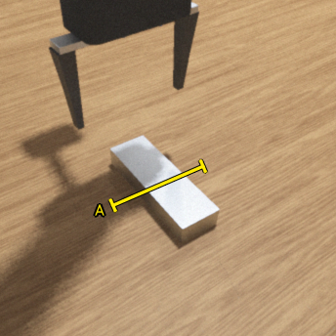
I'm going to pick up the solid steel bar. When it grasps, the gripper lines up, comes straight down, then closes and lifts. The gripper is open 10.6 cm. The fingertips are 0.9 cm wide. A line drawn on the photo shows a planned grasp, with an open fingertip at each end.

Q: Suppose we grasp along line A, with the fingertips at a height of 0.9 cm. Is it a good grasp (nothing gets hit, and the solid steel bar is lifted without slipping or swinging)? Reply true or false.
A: true
